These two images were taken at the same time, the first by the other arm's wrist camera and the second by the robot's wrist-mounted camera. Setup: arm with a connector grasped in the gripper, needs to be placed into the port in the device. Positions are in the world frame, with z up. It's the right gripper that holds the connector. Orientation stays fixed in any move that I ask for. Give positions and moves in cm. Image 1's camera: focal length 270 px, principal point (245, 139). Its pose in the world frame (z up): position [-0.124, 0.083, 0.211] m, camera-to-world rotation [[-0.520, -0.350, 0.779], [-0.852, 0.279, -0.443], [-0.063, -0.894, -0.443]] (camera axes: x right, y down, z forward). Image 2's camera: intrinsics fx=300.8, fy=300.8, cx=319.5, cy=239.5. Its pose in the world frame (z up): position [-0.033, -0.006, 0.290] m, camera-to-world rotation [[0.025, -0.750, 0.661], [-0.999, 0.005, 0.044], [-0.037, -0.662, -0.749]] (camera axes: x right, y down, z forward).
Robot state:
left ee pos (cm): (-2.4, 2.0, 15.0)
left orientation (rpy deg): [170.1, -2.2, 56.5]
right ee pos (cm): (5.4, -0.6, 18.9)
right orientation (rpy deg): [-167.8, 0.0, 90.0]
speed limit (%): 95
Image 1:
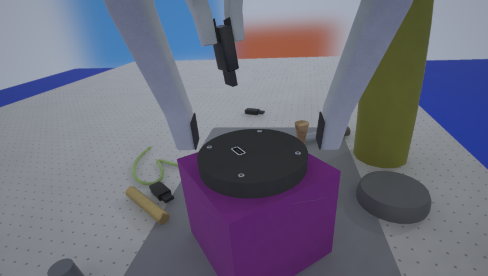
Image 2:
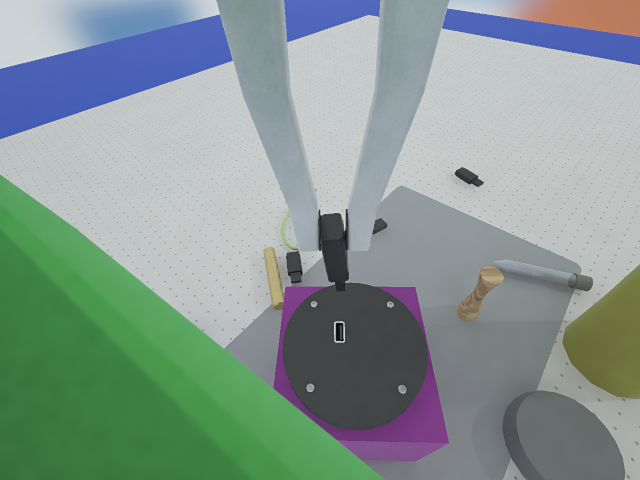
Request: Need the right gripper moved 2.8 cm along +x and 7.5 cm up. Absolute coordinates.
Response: (8.2, -0.6, 26.4)
